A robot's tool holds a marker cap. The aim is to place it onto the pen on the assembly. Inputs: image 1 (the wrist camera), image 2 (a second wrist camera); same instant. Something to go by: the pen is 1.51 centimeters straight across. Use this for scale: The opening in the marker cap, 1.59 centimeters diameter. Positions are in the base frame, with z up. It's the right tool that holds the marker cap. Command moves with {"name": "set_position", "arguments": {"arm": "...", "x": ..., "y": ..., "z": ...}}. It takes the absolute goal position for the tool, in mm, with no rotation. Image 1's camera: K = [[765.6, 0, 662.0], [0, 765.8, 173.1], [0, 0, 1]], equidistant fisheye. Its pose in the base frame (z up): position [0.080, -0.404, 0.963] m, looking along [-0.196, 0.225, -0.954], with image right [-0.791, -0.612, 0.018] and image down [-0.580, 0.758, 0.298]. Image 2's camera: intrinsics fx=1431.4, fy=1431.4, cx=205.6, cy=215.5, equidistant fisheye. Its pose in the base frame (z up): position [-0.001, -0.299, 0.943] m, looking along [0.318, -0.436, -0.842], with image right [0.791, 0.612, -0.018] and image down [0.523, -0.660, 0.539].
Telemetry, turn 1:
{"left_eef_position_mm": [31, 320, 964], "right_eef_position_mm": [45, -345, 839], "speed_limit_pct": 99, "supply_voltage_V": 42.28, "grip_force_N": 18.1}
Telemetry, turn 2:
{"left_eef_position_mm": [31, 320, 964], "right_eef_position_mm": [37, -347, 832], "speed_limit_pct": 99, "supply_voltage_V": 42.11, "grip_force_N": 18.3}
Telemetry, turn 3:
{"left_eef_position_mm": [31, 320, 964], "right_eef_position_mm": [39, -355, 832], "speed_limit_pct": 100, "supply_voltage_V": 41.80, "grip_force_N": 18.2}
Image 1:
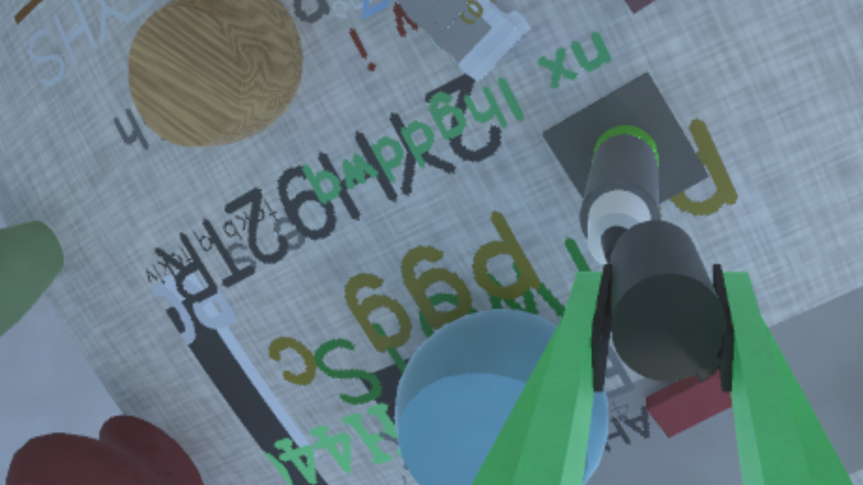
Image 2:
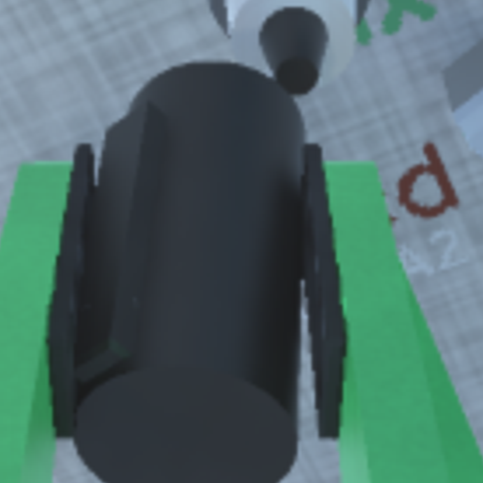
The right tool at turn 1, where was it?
[45, -345, 839]

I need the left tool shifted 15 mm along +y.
{"name": "set_position", "arguments": {"arm": "left", "x": 31, "y": 335, "z": 964}}

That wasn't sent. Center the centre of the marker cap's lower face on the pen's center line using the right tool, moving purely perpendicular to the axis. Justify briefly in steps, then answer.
Now at [39, -355, 832]
Move by [5, 7, 0]
x: 39 + 5 = 44
y: -355 + 7 = -348
z: 832 + 0 = 832
Final answer: {"name": "set_position", "arguments": {"arm": "right", "x": 44, "y": -348, "z": 832}}
